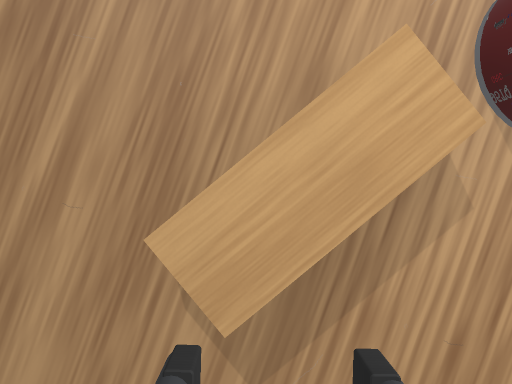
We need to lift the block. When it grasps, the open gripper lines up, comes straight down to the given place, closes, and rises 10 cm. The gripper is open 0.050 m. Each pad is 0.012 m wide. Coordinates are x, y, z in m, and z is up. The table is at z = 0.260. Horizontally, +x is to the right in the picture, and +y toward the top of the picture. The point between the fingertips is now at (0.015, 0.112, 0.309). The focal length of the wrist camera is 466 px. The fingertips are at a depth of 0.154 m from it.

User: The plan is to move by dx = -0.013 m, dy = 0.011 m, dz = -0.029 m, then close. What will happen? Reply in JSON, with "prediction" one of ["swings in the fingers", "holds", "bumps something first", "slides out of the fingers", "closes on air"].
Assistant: {"prediction": "slides out of the fingers"}

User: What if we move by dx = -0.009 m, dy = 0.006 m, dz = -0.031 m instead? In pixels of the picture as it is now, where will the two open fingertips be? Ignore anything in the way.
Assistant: (187, 323) and (313, 326)
